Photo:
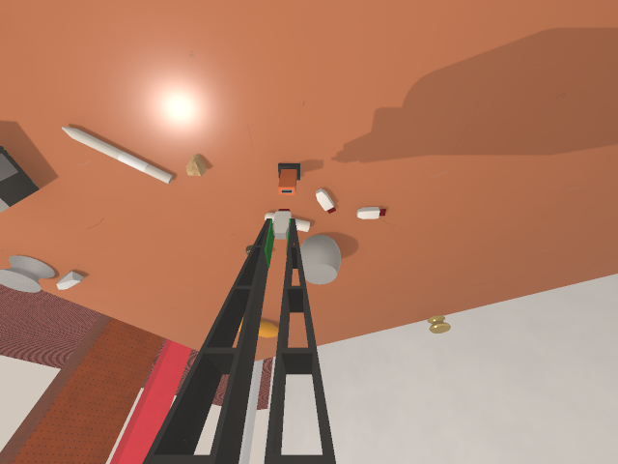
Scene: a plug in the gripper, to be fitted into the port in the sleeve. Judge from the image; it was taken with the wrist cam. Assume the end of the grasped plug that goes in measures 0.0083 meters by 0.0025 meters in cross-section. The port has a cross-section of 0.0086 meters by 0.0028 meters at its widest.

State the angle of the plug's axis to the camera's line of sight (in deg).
34°

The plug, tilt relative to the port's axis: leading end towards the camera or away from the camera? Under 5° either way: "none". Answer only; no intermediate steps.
none

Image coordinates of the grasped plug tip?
(284, 210)

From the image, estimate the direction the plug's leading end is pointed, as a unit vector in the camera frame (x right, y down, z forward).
[0.00, -0.63, 0.78]

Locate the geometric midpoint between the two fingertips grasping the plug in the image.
(281, 227)

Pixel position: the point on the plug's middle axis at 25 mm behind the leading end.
(280, 232)

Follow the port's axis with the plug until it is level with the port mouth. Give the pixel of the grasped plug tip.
(286, 191)

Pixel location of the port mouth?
(286, 191)

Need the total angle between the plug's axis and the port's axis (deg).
3°
